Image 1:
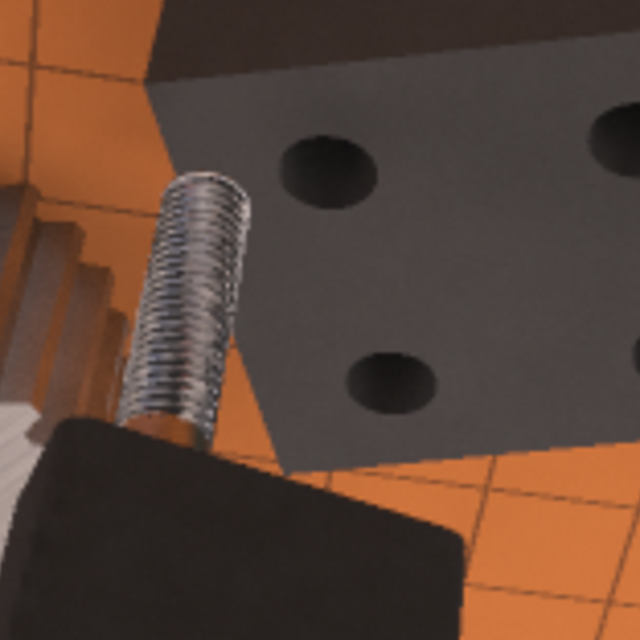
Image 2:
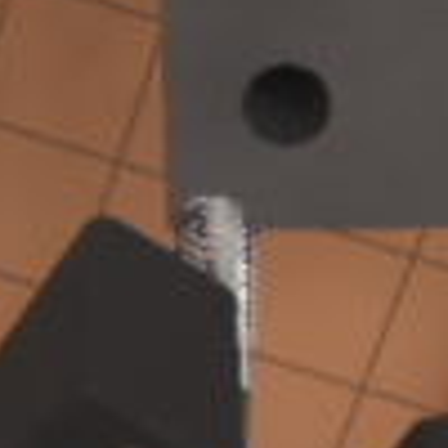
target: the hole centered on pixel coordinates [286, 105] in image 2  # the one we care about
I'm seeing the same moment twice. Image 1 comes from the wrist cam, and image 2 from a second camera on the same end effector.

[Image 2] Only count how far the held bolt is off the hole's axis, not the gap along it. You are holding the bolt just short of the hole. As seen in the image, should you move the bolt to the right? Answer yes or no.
Yes
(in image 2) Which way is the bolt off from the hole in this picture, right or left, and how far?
Left, 6 mm
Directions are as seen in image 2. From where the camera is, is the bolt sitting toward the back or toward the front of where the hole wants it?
back
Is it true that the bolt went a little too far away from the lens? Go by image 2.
Yes
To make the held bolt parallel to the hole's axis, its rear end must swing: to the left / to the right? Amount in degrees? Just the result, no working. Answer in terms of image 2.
2 deg right
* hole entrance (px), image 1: (328, 173)
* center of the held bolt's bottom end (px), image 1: (206, 202)
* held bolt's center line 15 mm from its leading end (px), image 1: (176, 364)
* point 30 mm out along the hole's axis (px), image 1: (280, 508)
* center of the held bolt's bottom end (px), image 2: (212, 231)
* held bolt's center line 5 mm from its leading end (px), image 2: (210, 265)
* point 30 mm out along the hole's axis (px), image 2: (310, 321)
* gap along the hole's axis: 8 mm
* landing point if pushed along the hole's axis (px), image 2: (212, 177)
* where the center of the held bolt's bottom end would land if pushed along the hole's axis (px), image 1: (223, 119)
